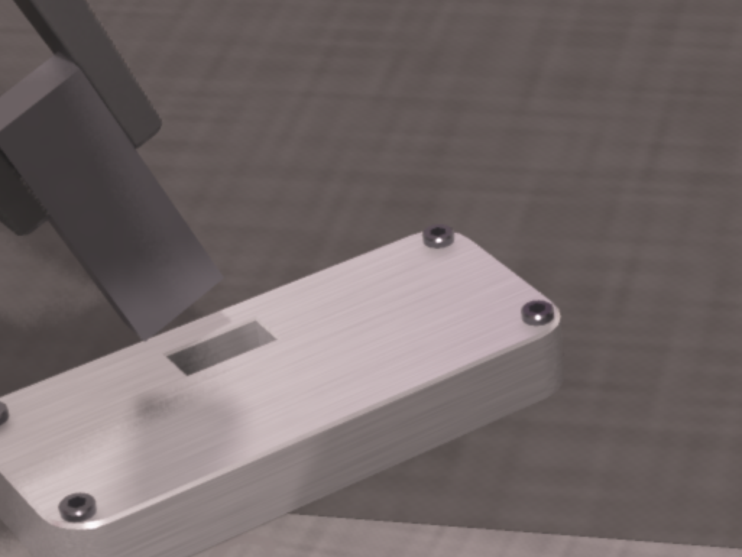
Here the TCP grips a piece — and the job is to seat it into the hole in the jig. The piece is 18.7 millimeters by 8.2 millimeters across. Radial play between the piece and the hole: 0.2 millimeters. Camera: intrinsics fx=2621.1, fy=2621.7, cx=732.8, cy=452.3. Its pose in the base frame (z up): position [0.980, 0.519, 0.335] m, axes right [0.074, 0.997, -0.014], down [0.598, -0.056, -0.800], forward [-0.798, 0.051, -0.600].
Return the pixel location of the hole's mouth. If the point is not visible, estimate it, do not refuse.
(222, 345)
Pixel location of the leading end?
(174, 300)
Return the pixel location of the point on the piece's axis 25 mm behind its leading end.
(107, 208)
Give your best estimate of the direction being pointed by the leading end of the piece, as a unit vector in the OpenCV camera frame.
[0.32, 0.61, 0.72]
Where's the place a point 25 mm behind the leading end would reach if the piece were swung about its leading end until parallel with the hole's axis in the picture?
(154, 183)
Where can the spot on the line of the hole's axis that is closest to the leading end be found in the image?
(213, 292)
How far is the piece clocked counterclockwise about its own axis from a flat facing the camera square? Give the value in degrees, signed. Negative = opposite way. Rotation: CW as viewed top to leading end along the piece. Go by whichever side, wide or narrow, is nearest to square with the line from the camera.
8
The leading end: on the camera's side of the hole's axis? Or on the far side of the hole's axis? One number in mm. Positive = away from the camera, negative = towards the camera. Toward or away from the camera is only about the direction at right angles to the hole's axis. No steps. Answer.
-0.7
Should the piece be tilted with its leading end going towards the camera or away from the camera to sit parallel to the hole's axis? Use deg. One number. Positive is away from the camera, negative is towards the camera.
-8
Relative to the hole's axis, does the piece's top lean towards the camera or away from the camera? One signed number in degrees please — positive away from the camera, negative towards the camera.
-8
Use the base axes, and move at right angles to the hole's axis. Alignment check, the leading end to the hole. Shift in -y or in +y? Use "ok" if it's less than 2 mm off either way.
+y
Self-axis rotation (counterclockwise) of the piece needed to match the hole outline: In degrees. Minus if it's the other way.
0
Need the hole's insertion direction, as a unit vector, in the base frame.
[0.00, 0.00, -1.00]
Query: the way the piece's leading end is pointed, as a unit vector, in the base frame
[-0.19, 0.32, -0.93]
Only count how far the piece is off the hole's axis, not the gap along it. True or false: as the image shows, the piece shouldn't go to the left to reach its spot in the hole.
True
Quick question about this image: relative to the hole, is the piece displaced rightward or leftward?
It's displaced leftward.
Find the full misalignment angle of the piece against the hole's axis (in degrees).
22
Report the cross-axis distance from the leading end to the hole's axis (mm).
7.3
